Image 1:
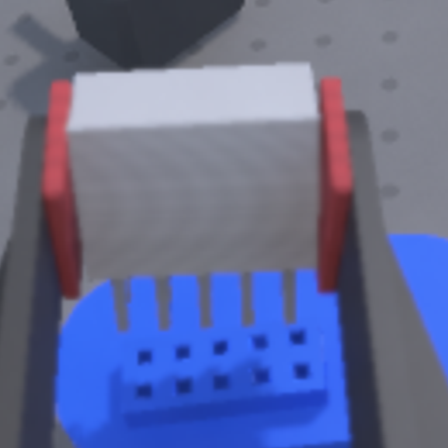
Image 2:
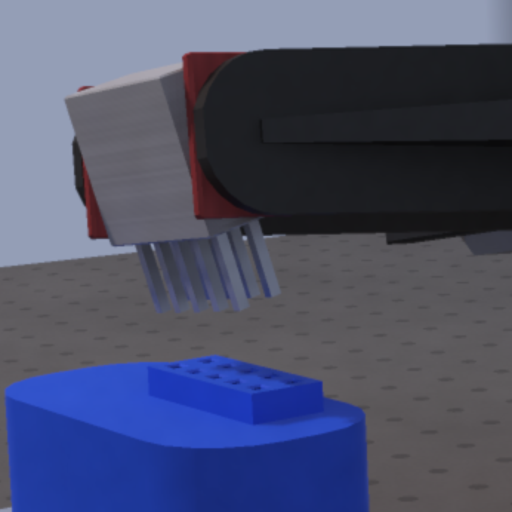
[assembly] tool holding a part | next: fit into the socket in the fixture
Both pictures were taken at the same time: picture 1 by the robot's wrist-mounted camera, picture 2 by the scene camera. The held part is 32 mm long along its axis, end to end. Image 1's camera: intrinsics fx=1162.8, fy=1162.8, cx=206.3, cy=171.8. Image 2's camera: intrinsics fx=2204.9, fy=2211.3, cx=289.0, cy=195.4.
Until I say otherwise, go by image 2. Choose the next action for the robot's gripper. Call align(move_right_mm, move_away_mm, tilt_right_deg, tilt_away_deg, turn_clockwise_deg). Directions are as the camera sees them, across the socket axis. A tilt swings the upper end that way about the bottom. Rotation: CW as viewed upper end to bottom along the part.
align(1.5, 1.1, 15, 0, 0)
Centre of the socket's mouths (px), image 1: [220, 363]
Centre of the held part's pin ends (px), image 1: [206, 309]
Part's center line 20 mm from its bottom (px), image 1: [197, 180]
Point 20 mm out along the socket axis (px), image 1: [191, 273]
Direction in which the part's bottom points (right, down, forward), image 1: [0.05, 0.81, 0.59]
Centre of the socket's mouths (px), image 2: [232, 373]
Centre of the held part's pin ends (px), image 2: [217, 303]
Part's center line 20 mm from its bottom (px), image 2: [171, 159]
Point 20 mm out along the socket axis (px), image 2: [225, 224]
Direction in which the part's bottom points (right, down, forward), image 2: [0.30, 0.95, 0.12]
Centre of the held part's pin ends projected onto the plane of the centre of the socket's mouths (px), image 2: [221, 375]
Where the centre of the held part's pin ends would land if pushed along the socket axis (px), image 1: [219, 351]
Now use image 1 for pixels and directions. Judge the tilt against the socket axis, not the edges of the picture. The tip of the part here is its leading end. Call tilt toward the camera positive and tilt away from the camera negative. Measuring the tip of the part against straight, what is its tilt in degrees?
+10.6°
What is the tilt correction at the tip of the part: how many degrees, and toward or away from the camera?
10.6° away from the camera
